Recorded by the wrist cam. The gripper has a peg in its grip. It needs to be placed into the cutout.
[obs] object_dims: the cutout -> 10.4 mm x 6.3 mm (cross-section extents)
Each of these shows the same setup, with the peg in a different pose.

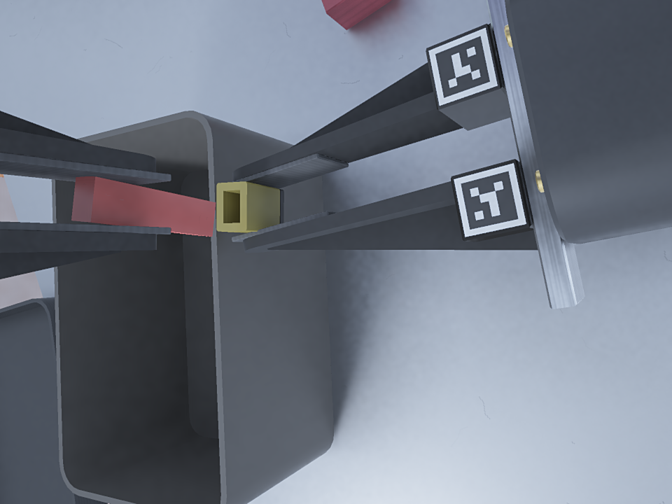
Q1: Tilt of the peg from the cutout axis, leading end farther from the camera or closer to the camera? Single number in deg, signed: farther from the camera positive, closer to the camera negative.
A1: -1

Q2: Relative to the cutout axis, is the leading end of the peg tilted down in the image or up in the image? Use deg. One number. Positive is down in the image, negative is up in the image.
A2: 3

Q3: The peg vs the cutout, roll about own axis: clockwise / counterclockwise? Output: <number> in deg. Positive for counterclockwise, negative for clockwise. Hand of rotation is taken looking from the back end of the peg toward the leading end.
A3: -5

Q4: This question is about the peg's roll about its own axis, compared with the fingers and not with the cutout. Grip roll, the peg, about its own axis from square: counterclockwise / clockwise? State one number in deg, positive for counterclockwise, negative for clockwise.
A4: -5
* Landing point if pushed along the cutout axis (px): [230, 221]
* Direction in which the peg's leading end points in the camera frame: [0.41, 0.05, 0.91]

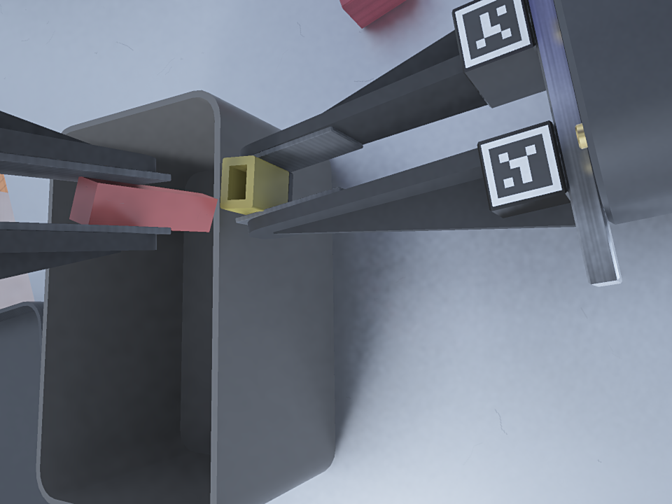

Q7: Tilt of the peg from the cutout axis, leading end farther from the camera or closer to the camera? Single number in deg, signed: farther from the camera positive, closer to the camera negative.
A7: 2

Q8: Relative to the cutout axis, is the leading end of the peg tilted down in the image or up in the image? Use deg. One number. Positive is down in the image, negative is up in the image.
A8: -5

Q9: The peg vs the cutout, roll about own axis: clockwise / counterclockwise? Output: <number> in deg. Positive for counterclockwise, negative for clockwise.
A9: -18

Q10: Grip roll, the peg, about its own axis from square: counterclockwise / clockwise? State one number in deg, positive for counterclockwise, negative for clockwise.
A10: -18
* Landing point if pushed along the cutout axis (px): [212, 214]
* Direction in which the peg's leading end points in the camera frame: [0.40, -0.01, 0.92]

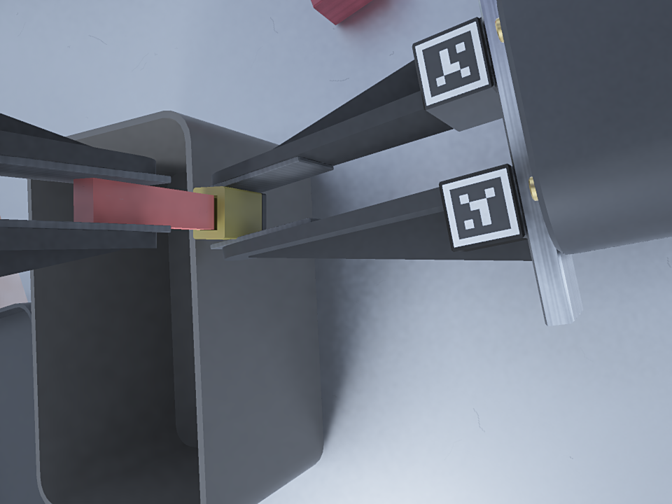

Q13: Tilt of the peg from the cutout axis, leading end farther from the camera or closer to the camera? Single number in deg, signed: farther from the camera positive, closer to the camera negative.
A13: 0

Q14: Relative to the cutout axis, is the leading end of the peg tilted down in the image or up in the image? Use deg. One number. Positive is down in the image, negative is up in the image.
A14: 0

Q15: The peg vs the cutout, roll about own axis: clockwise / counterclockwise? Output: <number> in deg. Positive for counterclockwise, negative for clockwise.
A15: 0

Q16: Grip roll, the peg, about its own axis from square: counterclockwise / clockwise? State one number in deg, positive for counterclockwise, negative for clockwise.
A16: 0
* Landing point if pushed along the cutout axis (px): [208, 212]
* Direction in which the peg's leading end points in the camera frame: [0.40, -0.01, 0.92]

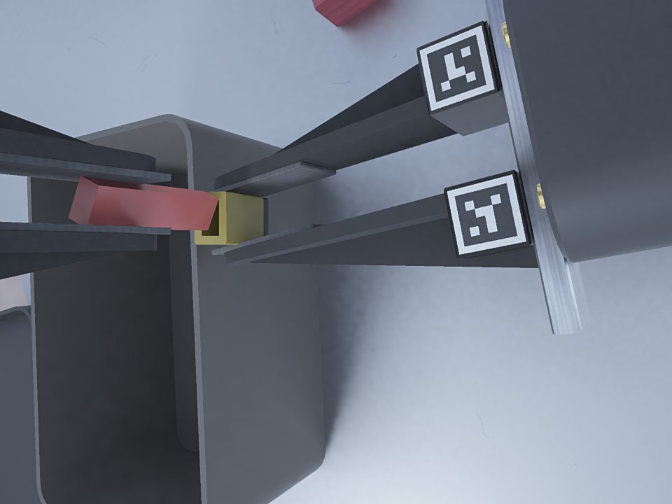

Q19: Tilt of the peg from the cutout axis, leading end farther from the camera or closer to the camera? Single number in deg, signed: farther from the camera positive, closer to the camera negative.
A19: 0

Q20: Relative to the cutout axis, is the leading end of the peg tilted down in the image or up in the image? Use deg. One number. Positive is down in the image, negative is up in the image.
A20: -1

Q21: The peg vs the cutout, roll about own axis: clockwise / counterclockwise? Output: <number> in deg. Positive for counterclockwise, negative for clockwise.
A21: -24

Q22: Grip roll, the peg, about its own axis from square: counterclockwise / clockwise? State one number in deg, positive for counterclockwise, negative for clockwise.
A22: -24
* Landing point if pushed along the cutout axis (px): [206, 210]
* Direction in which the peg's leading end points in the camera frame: [0.40, -0.03, 0.91]

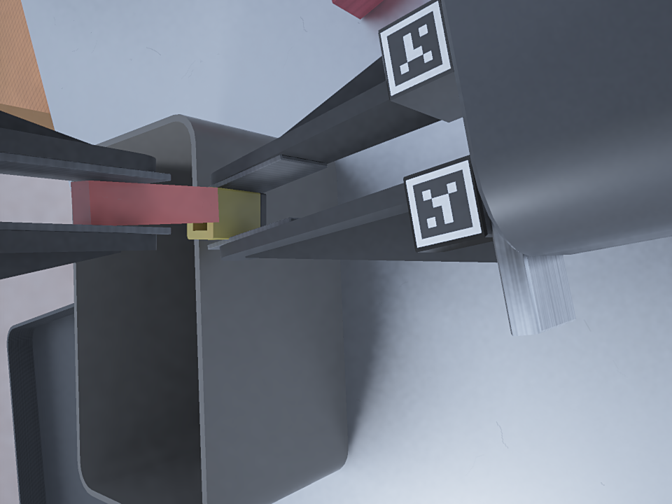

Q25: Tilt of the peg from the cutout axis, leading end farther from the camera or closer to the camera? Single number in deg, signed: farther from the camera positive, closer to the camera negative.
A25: 7

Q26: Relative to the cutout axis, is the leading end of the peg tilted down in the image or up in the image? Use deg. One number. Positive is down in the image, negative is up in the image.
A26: -3

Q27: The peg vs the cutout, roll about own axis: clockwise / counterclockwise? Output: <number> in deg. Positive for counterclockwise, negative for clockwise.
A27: 0

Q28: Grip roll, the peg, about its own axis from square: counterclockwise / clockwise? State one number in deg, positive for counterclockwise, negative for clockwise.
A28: 0
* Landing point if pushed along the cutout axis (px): [212, 205]
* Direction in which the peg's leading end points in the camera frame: [0.46, -0.07, 0.89]

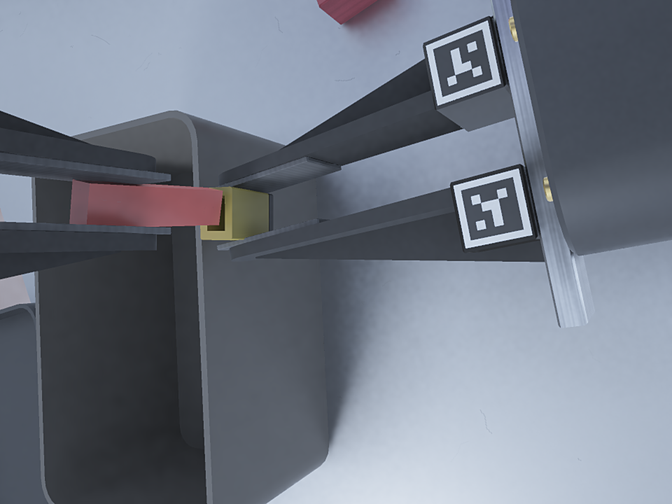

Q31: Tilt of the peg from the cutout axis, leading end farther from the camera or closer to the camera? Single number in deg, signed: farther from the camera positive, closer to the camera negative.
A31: -5

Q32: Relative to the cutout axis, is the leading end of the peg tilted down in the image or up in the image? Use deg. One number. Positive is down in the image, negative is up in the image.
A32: -4

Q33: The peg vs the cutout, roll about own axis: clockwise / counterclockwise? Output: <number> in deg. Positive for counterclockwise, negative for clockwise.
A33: -11

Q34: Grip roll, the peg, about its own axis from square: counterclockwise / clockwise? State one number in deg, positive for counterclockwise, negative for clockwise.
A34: -12
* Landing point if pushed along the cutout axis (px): [216, 206]
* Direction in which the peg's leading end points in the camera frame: [0.49, -0.06, 0.87]

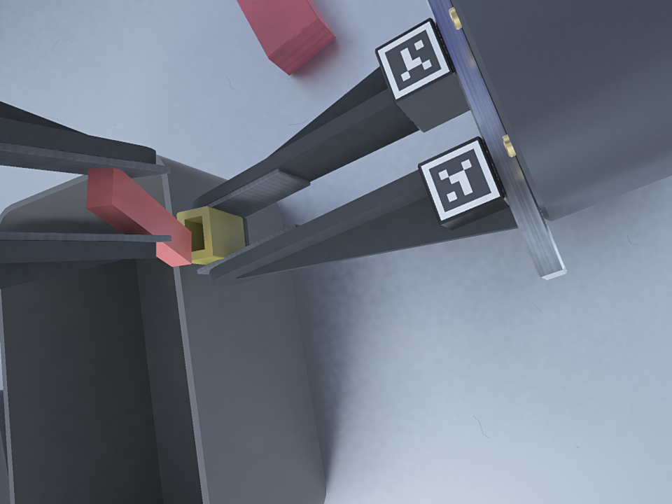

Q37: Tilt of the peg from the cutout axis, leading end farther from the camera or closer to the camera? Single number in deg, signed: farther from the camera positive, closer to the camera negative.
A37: 8

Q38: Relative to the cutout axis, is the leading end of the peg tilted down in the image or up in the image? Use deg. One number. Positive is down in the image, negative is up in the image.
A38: 15

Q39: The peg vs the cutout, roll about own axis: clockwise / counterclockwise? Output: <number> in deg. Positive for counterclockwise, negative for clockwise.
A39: 2

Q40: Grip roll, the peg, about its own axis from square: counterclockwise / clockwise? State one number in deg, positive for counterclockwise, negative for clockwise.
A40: 9
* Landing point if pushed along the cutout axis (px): [189, 250]
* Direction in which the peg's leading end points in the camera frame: [0.14, 0.32, 0.94]

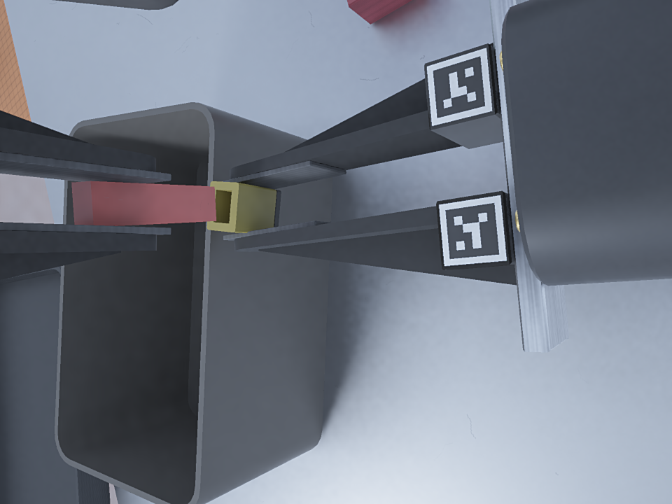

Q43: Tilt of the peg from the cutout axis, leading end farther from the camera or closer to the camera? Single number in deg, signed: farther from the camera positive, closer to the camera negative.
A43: 3

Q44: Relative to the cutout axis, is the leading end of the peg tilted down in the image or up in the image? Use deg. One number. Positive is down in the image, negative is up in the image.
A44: -4

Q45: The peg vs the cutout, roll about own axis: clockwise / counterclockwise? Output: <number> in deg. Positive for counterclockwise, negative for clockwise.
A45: 6

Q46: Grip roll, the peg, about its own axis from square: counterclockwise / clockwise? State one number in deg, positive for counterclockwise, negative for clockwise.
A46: 0
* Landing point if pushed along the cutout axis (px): [228, 206]
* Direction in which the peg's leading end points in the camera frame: [0.42, -0.08, 0.90]
